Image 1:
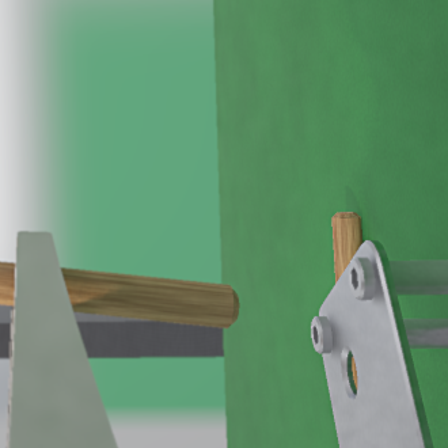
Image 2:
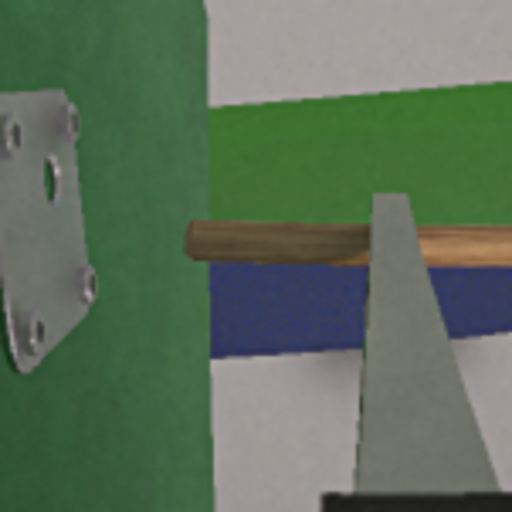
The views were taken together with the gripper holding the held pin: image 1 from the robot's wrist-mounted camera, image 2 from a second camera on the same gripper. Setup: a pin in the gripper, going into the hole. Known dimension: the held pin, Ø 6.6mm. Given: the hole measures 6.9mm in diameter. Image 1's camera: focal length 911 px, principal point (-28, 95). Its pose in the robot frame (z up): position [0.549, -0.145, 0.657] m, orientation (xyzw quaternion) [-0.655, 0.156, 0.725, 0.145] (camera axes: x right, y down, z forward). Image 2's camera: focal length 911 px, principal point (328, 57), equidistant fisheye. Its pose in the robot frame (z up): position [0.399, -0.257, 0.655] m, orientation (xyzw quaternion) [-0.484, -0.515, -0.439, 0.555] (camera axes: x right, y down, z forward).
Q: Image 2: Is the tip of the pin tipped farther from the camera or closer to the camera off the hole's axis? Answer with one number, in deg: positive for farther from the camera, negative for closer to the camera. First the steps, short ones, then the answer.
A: If it were straight, the pin would be seen about 80° from end-on
It's seen about 86° from end-on
Its tail end leans 86 - 80 = 6° farther from the camera, so its tip points closer to the camera
Final answer: -6
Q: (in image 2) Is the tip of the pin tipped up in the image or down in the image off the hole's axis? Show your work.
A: Tip at (186, 240)
50 mm back along its center line: (502, 245)
If it were straight, that would be at (507, 212)
The difference has a component of 34.0 px down in the image
At about 6.3 px/mm, that's 34.0 / 6.3 = 5.4 mm
Its tail end leans asin(5.4 / 50) = 6° that way, so its tip points up in the image
Final answer: Up
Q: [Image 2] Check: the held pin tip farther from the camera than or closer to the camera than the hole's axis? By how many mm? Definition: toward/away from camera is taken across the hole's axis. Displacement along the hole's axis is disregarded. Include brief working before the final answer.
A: Image 2: tip at (186, 240), hole at (52, 180)
Image 1: tip at (235, 307), hole at (349, 372)
Let g be the gap along the axis, d the offset away from image 2's camera, and s the offset downward in image 2
s ≈ 10.3 mm
In image 2 it looks 19.8 mm out along the axis: 0.95 g + 0.31 d - 0.01 s = 19.8
In image 1 it looks -9.7 mm across the axis (down is positive): -0.99 d - 0.13 s = -9.7
Solving: g = 18.2 mm, d = 8.4 mm
Final answer: 8.4 mm farther
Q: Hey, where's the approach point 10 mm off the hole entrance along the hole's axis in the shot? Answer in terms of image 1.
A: (284, 373)
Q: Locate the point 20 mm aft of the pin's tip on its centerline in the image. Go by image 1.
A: (104, 293)
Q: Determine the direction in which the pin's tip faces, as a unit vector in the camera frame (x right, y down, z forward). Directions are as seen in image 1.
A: [0.99, 0.10, -0.03]
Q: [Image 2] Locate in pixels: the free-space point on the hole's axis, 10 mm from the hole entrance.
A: (116, 176)
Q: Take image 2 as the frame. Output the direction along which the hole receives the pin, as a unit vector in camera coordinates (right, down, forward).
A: [-1.00, 0.09, 0.00]
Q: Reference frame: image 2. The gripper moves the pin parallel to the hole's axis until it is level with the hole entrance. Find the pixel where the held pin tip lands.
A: (73, 246)
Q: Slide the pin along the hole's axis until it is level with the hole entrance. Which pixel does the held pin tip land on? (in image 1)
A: (358, 305)
